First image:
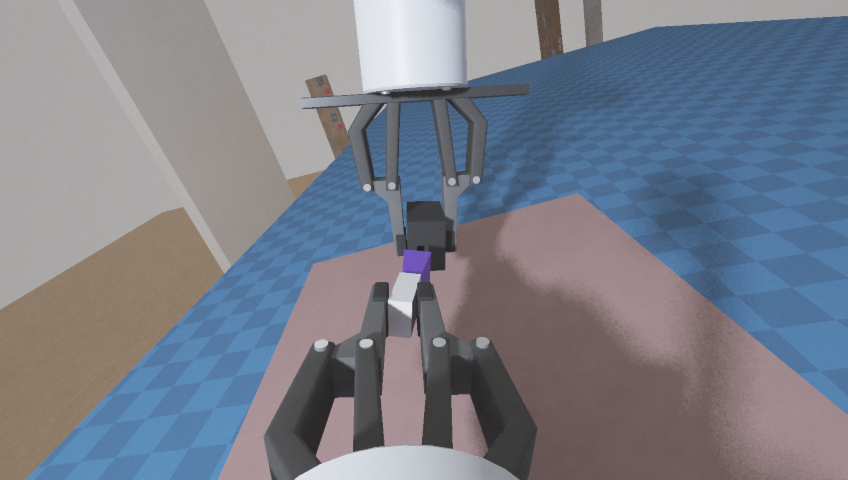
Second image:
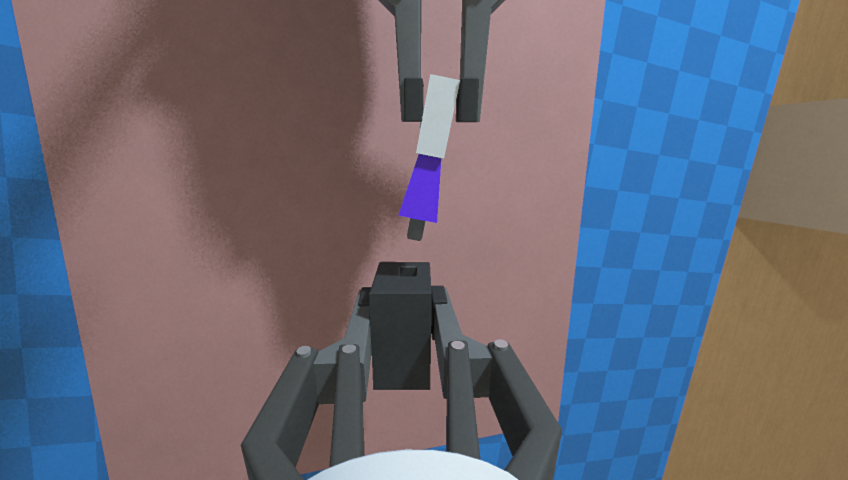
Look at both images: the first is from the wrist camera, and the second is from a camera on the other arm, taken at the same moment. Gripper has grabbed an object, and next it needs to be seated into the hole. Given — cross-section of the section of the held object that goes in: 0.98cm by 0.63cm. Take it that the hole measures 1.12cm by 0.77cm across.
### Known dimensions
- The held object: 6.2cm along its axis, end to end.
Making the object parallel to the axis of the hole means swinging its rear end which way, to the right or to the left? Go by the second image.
Left
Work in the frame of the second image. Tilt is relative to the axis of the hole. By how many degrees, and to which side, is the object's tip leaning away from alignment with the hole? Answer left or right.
10 degrees, left
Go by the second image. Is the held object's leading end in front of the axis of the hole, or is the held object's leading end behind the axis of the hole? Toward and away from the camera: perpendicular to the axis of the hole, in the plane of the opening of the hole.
In front
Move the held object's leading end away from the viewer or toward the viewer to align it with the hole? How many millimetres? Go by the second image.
Away, 3.5 mm
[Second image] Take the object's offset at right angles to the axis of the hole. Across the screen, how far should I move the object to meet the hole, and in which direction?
2.9 mm to the left
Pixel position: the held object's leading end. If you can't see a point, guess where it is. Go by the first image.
(419, 260)
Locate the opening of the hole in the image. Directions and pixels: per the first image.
(423, 254)
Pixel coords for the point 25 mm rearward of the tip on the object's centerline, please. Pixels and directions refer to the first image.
(412, 280)
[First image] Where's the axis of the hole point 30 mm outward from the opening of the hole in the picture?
(426, 276)
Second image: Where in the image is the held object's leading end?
(414, 237)
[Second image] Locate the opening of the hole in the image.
(407, 270)
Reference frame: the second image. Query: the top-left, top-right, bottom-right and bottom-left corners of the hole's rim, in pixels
(399, 266), (416, 266), (416, 275), (398, 275)
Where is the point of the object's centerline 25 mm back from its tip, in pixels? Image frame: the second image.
(425, 178)
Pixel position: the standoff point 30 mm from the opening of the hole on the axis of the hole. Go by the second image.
(407, 203)
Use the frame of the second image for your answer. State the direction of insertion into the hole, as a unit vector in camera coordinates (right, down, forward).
[-0.01, 0.95, 0.30]
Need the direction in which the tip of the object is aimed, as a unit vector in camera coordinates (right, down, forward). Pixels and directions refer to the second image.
[-0.19, 0.93, 0.31]
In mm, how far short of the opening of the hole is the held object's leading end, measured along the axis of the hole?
16.6 mm
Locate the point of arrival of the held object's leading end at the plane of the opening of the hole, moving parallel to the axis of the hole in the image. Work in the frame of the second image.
(414, 273)
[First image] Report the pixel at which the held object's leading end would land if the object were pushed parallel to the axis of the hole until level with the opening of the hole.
(418, 249)
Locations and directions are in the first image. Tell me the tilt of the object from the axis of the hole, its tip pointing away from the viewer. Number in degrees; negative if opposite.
+2
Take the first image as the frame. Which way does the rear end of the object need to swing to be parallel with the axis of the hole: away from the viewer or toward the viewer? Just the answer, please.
Away
